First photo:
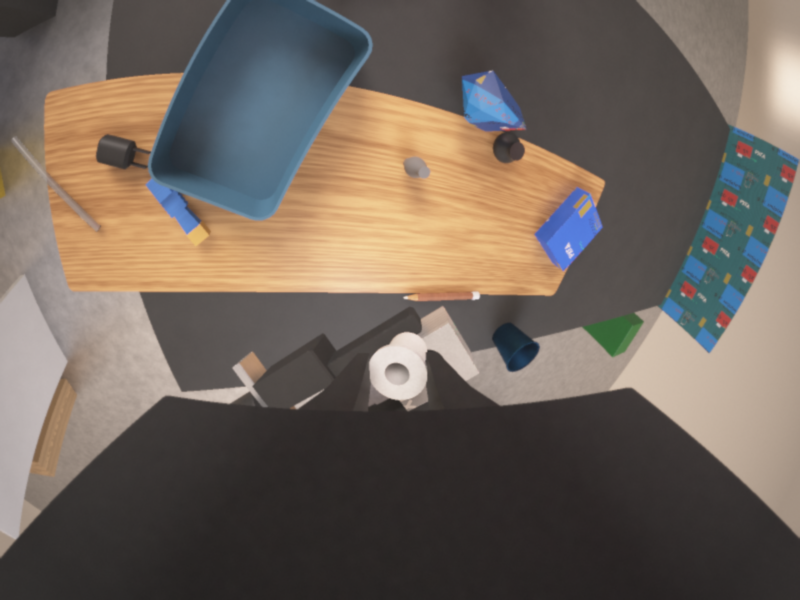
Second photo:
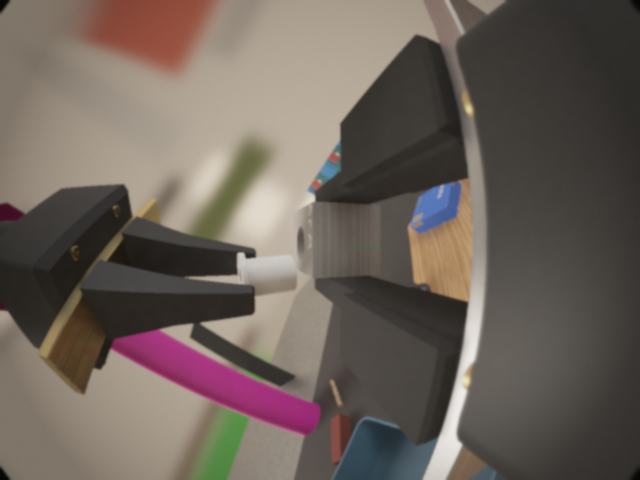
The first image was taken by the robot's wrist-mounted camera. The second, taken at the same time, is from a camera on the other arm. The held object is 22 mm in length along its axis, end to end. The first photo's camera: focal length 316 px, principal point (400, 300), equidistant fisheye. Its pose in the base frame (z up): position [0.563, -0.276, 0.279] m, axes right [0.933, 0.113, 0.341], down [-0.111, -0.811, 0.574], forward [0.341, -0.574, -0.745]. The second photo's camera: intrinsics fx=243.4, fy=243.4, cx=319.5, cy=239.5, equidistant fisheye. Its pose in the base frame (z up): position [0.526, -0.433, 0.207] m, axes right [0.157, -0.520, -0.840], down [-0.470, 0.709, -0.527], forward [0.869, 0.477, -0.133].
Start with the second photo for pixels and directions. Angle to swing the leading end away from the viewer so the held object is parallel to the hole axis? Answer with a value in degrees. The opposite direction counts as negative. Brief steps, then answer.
If it were straight, the held object would be seen about 80° from end-on
It's seen about 73° from end-on
Its rear end leans 80 - 73 = 7° toward the viewer, so its leading end points away from the viewer
Answer: -7
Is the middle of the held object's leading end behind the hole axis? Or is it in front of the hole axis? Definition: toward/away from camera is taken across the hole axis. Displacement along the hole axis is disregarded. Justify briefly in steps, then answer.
The second photo: leading end at (290, 272), hole at (300, 244)
The first photo: leading end at (408, 350), hole at (427, 366)
Let g be the gap along the axis, d the offset away from the second photo's camera, and s the offset downward in the second photo
s ≈ 12.5 mm
In the second photo it looks 4.1 mm out along the axis: 0.98 g + 0.21 d - 0.01 s = 4.1
In the first photo it looks -7.3 mm across the axis (right is positive): 0.86 d - 0.51 s = -7.3
Solving: g = 4.5 mm, d = -1.1 mm
Answer: In front
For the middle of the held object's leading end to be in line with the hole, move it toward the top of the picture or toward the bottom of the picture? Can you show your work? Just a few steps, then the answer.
Leading end at (290, 272), hole at (300, 244)
Gap along the axis ≈ 4.6 mm
Pushed straight in, it lands at (301, 272)
Its miss has a component of 28.5 px toward the bottom of the picture
Scale that way ≈ 2.29 px/mm
Offset = 28.5 / 2.29 = 12.4 mm
Answer: Up
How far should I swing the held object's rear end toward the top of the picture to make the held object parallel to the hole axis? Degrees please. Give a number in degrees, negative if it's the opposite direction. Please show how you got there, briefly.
Leading end at (290, 272)
20 mm back along its center line: (245, 278)
If it were straight, that would be at (244, 273)
The difference has a component of 4.3 px toward the bottom of the picture
At about 2.4 px/mm, that's 4.3 / 2.4 = 1.8 mm
Its rear end leans asin(1.8 / 20) = 5° that way, so its leading end points toward the top of the picture
Answer: 5
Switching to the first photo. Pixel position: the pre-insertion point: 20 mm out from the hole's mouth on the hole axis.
(429, 388)
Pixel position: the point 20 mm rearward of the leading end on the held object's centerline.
(398, 371)
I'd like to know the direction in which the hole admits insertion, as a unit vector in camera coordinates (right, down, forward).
[0.04, -0.23, 0.97]
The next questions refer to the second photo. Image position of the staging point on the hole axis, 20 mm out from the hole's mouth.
(254, 244)
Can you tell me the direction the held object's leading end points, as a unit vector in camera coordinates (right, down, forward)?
[0.91, -0.08, 0.42]
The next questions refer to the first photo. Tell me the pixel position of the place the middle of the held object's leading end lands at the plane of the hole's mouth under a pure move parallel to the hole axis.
(408, 346)
